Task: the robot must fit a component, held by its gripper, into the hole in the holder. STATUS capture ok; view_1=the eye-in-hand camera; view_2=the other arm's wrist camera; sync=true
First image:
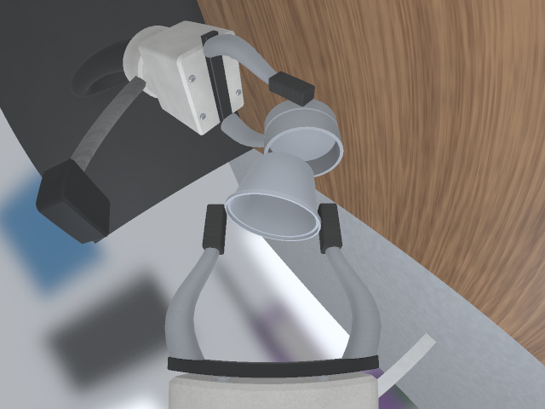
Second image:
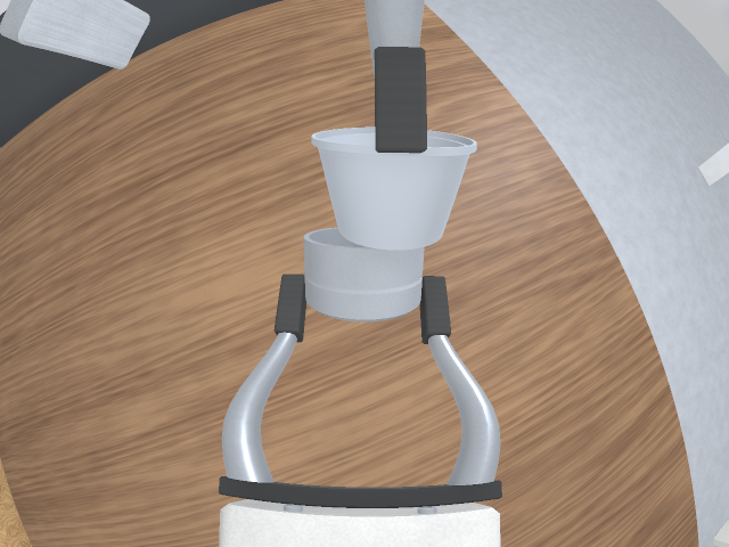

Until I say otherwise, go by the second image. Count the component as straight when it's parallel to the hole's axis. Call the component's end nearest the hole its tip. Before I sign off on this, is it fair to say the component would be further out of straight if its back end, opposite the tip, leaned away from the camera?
No
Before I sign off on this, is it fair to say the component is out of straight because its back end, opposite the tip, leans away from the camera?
No
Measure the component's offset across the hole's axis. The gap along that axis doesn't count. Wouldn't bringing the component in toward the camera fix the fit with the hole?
No
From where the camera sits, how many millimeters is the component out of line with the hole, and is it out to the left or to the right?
8.8 mm, to the right
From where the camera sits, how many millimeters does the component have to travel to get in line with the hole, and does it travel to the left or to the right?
8.8 mm, to the left
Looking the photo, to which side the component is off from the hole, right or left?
Right
